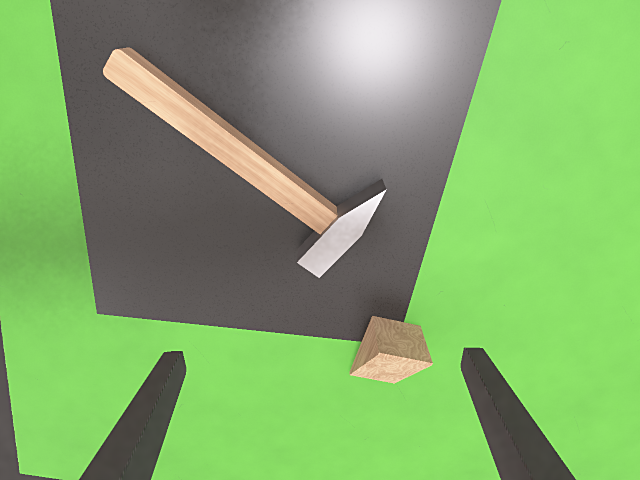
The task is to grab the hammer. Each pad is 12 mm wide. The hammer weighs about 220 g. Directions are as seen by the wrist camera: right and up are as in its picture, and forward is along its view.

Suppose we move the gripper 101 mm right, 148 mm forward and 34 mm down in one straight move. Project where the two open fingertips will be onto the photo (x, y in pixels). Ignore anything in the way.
[383, 347] and [528, 345]

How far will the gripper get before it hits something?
About 171 mm

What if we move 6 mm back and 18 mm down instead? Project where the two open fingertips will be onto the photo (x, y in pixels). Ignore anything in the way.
[179, 414] and [468, 411]

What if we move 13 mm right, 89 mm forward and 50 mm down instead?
[254, 400] and [432, 398]

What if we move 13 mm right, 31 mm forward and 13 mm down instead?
[234, 369] and [467, 366]

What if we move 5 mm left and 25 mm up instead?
[172, 295] and [450, 291]
